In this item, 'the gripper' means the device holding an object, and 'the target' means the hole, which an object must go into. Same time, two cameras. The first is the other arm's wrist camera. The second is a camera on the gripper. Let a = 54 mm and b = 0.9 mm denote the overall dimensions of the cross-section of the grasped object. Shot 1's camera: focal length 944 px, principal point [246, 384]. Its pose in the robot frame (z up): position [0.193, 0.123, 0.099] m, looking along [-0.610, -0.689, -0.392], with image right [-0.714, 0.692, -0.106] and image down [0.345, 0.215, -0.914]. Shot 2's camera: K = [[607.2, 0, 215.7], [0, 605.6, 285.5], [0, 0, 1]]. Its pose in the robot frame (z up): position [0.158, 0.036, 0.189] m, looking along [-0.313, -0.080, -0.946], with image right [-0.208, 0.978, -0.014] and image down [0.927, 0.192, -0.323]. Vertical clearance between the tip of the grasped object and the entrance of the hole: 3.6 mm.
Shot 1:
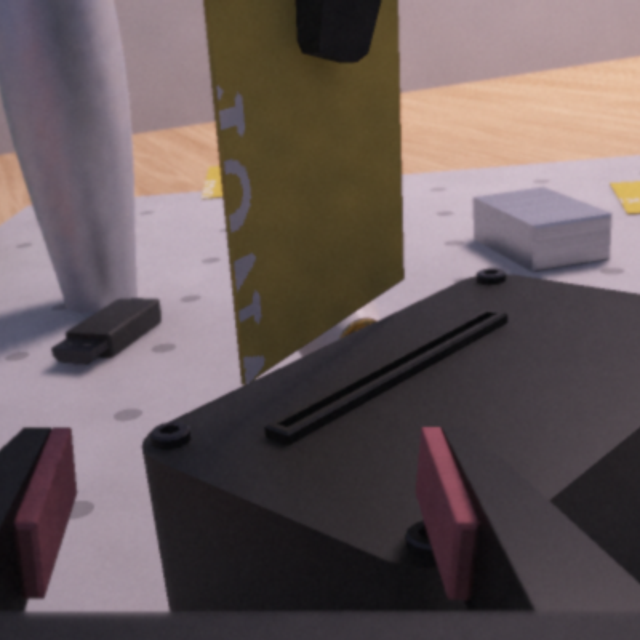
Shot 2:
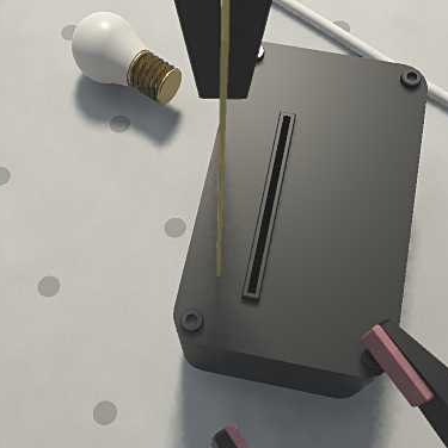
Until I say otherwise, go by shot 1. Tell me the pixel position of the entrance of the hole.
[398, 362]
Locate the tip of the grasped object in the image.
[332, 326]
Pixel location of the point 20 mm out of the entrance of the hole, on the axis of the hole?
[393, 244]
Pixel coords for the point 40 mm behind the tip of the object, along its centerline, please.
[319, 86]
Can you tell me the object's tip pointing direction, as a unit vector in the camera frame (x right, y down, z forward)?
[0.09, 0.91, 0.40]
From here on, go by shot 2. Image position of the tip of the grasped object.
[219, 183]
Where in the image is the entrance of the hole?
[270, 199]
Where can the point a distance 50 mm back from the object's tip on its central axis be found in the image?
[222, 58]
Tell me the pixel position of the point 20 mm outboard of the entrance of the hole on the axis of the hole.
[276, 162]
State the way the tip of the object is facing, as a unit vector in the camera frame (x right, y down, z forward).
[-0.01, 0.32, 0.95]
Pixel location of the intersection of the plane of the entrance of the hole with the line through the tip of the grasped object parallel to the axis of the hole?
[219, 189]
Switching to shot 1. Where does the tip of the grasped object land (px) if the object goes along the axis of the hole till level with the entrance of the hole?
[334, 345]
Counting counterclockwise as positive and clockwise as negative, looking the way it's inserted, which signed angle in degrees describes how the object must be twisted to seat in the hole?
-11°
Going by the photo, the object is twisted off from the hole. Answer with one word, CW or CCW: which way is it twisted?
CCW
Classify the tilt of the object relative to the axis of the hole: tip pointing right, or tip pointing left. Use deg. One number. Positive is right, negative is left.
-1
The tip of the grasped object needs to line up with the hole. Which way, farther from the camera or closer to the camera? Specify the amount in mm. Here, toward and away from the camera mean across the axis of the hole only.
closer, 9.6 mm
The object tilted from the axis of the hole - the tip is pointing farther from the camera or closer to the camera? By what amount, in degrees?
0°
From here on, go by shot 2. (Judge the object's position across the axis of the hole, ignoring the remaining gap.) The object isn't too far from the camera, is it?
Yes, it is.
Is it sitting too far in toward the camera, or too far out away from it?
Too far out away from it
